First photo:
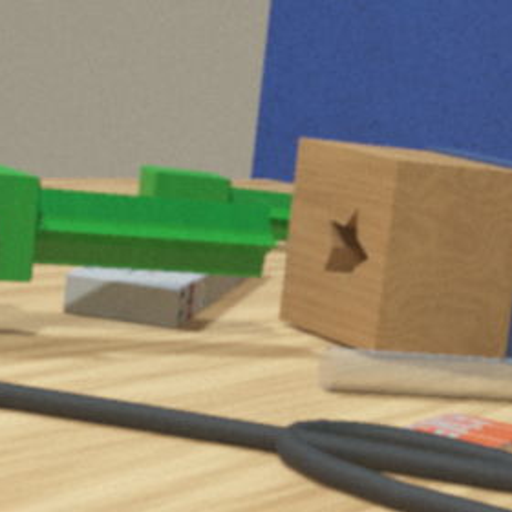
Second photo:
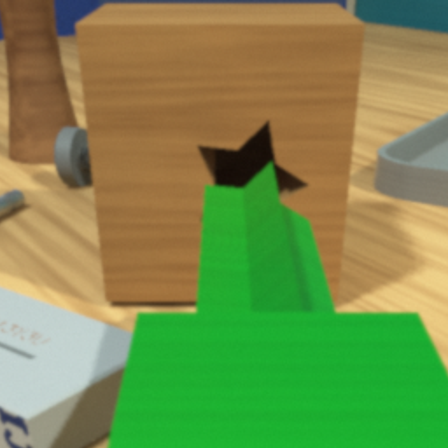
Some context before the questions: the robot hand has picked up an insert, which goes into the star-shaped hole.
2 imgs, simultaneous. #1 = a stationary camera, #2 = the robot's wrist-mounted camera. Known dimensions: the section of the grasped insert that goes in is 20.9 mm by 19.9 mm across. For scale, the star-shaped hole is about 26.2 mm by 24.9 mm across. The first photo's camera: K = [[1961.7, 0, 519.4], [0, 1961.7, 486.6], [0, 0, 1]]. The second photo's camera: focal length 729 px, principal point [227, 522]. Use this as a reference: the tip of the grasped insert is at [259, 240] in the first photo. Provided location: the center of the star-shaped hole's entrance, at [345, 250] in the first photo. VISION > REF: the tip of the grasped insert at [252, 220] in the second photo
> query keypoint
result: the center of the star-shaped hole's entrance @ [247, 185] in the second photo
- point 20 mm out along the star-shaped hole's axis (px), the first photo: [287, 246]
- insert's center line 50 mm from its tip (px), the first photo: [100, 228]
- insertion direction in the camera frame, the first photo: [0.80, -0.01, 0.60]
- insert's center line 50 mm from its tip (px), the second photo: [262, 333]
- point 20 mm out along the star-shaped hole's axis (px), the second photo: [250, 212]
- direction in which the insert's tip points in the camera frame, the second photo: [0.00, -0.64, 0.77]
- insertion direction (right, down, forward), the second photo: [0.00, -0.64, 0.77]
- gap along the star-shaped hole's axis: 29.5 mm
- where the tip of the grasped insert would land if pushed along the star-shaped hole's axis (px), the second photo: [248, 179]
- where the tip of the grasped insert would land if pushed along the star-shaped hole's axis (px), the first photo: [345, 246]
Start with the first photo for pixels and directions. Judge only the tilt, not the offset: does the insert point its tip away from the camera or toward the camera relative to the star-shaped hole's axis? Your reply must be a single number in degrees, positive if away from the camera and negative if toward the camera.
0.2
